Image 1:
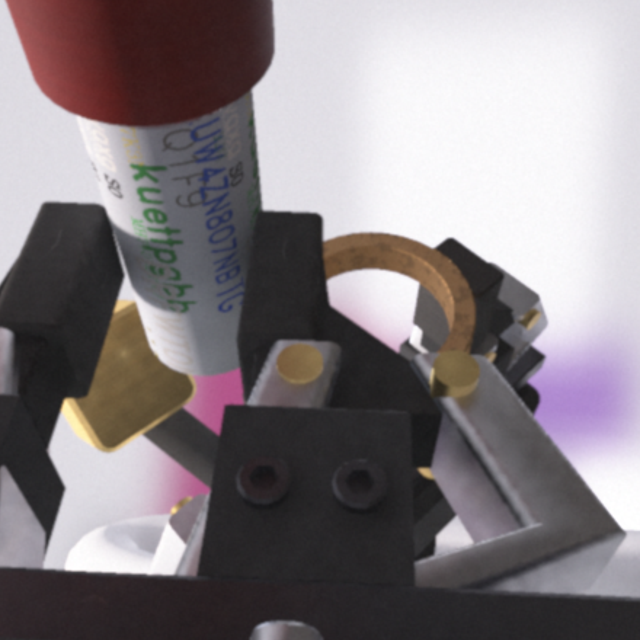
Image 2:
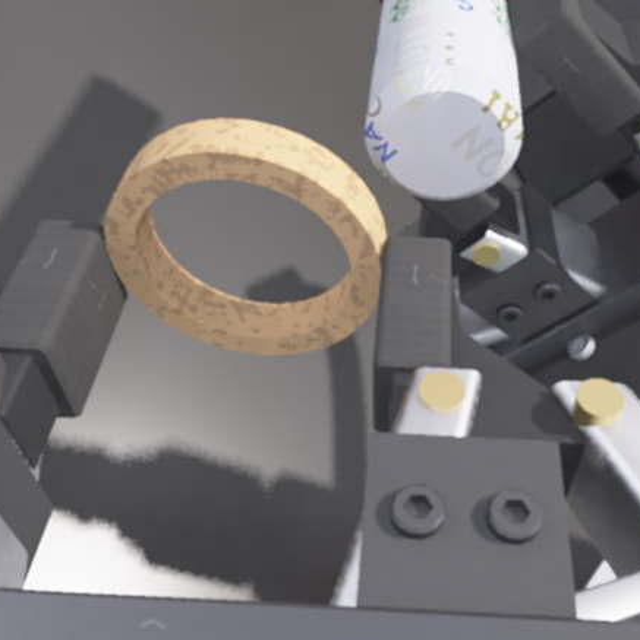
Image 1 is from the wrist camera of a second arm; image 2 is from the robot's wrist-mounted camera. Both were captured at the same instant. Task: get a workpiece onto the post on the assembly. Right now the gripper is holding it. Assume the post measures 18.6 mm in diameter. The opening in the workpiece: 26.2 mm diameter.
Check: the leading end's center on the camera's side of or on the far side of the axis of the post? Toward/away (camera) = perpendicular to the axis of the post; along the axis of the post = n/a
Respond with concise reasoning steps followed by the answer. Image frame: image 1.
Image 1: leading end at (372, 307), post at (211, 330)
Image 2: leading end at (255, 232), post at (442, 147)
Let g be the gap along the axis, d the offset away from image 1's camera, and s the offset to the right in image 1
s ≈ 25.1 mm
In image 1 it looks 1.3 mm out along the axis: 0.59 g - 0.79 d + 0.15 s = 1.3
In image 2 it looks -23.4 mm across the axis (right is positive): -0.6 d - 0.8 s = -23.4
Solving: g = 3.2 mm, d = 5.5 mm
Answer: far side

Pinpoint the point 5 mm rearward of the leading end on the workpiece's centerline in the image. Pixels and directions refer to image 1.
(371, 325)

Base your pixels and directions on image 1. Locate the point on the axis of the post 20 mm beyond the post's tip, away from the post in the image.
(225, 398)

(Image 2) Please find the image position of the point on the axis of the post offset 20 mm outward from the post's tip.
(440, 262)

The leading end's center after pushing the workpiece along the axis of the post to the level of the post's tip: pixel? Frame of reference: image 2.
(259, 216)

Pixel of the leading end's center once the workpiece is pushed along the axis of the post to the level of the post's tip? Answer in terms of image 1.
(373, 294)
